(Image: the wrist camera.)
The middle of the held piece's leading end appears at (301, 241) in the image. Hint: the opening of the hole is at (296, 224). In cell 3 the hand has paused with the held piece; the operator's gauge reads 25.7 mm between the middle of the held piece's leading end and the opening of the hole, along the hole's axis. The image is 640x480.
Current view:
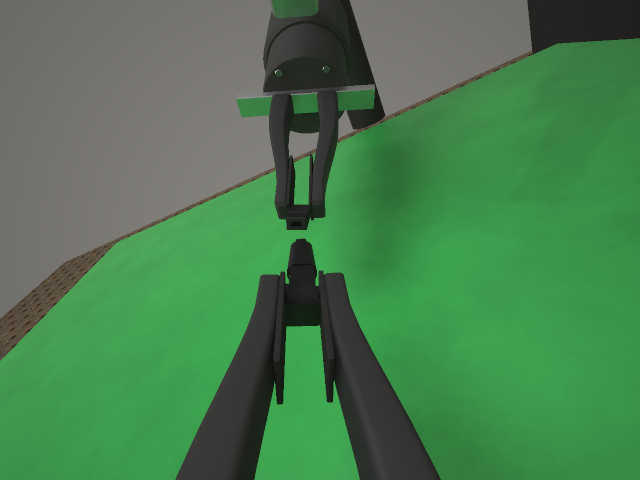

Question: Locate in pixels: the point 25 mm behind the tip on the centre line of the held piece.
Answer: (301, 269)

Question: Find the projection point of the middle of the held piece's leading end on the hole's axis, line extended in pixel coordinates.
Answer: (288, 244)

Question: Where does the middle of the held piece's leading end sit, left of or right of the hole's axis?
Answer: right

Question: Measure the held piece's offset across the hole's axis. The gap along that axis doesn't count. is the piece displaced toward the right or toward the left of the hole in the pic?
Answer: toward the right

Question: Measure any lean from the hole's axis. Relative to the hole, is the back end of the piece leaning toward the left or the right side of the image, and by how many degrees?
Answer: Toward the right side, 8 degrees

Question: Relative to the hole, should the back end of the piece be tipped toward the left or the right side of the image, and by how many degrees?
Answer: Toward the left side, 8 degrees

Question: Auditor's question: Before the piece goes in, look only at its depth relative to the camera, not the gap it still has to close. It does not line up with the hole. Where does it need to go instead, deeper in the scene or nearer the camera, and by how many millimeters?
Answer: Deeper in the scene, 4 mm

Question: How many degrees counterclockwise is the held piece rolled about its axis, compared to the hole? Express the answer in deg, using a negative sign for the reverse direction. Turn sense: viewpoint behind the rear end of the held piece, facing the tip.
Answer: -2
